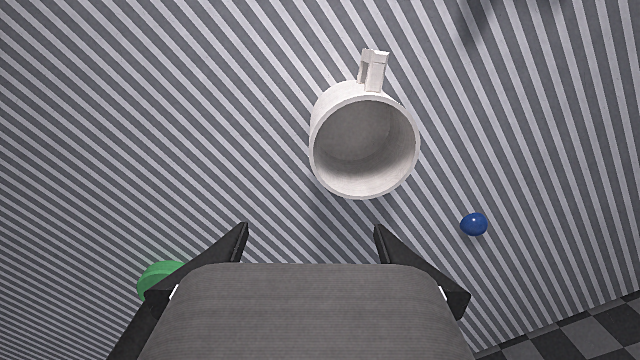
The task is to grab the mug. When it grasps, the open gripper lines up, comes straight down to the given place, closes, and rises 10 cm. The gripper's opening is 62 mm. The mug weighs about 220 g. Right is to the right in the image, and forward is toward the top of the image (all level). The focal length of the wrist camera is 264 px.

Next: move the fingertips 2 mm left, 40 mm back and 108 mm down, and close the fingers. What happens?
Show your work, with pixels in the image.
Open fingertips: (277, 189) and (344, 190)
Their height above the table: 58 mm
Way in: a finger hits the mug at (352, 198).
Answer: A finger hits the mug on the way in.

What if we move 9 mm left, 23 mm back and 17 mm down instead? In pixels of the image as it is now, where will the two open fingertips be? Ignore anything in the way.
(245, 240) and (350, 241)

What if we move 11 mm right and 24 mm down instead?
(277, 201) and (384, 202)
